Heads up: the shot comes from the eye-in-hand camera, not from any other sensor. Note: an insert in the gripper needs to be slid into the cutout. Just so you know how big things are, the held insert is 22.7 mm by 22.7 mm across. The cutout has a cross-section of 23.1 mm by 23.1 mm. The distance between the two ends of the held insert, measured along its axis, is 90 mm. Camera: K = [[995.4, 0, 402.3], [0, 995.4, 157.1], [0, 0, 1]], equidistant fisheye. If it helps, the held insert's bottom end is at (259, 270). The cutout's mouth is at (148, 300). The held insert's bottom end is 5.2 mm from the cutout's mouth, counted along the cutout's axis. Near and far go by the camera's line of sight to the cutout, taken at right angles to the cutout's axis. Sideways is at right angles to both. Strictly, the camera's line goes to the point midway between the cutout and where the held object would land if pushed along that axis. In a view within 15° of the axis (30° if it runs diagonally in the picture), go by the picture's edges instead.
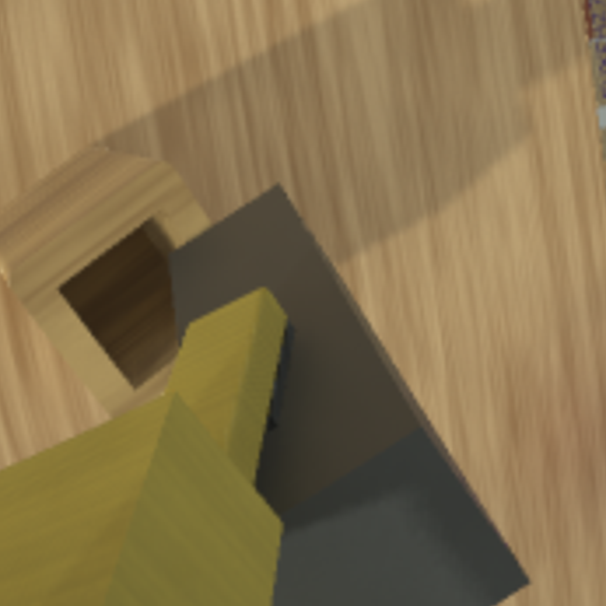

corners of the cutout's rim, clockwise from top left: (56, 288), (163, 207), (235, 310), (135, 391)
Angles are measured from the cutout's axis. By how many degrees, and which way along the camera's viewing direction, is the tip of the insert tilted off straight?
7° away from the camera
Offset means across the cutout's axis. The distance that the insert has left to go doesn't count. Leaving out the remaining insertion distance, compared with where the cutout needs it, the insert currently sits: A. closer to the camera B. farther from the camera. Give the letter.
B
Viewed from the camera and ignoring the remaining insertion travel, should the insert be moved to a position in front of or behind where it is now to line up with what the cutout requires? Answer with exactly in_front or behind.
in_front
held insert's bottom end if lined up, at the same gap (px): (155, 306)
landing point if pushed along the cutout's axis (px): (248, 265)
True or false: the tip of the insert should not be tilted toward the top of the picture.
True
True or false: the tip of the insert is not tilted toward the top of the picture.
False
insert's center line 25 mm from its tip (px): (278, 323)
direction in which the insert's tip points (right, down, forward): [-0.25, -0.21, 0.94]
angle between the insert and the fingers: 17°
